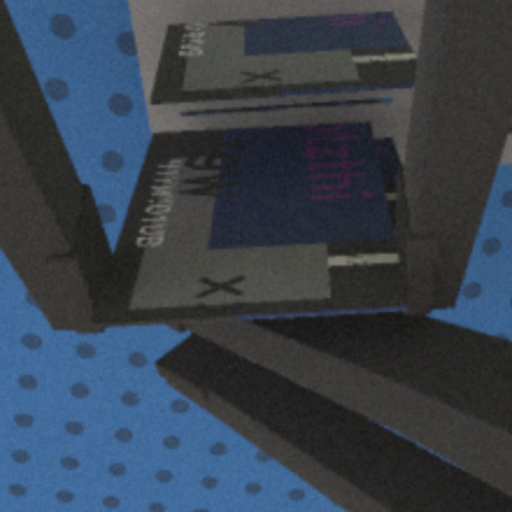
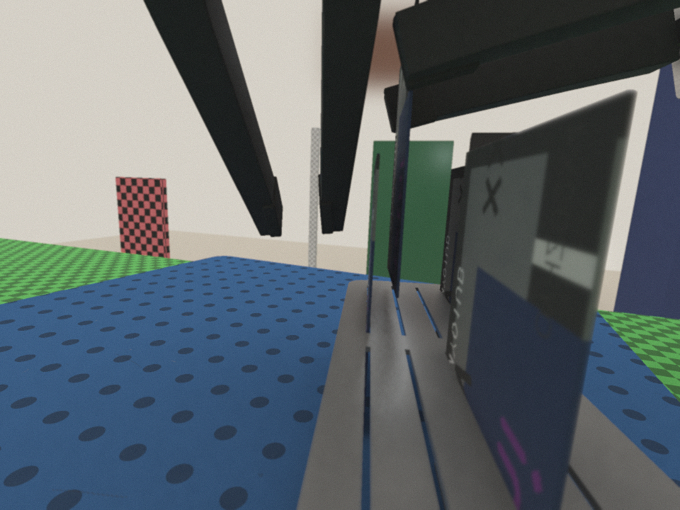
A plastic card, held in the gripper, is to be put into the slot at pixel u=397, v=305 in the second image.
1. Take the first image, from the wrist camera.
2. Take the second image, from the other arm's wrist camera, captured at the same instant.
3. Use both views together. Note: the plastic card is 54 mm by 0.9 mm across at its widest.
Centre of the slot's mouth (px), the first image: (287, 107)
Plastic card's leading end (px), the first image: (262, 128)
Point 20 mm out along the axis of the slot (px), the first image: (291, 136)
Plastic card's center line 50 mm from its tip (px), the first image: (256, 220)
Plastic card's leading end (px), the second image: (391, 280)
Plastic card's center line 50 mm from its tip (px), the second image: (400, 146)
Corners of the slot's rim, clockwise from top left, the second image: (391, 286), (394, 286), (406, 334), (401, 334)
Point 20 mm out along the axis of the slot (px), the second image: (400, 252)
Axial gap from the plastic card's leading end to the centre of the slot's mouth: 0.79 cm
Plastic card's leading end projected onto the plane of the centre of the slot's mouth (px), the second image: (390, 299)
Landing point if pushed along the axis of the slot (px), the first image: (261, 116)

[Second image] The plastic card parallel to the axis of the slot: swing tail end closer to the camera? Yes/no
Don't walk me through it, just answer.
Yes

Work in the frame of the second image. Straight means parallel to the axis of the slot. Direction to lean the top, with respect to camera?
Toward the camera.

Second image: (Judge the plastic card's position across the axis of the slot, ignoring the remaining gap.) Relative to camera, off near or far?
Far

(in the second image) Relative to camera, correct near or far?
Near

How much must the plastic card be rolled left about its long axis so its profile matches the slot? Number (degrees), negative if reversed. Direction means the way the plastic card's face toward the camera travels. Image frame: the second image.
0.0

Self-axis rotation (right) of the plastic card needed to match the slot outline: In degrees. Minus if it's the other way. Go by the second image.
0.0

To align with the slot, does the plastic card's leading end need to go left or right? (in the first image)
Right

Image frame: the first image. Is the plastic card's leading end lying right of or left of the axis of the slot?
Left
